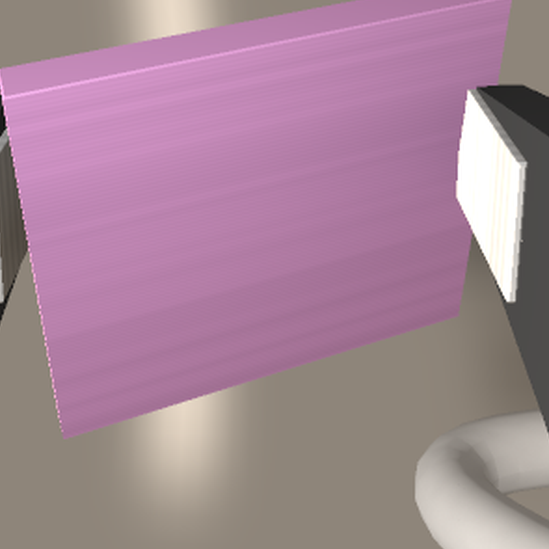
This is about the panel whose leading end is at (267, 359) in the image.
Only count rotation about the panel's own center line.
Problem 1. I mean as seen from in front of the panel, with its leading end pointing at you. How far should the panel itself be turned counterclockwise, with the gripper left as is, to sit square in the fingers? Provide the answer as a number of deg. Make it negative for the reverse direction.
20

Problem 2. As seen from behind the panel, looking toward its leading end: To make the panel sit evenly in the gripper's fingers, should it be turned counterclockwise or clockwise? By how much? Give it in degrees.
Clockwise, 20°

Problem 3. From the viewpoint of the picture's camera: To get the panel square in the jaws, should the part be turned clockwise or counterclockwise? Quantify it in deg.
Clockwise, 20°

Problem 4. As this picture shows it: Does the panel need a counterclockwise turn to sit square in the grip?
No
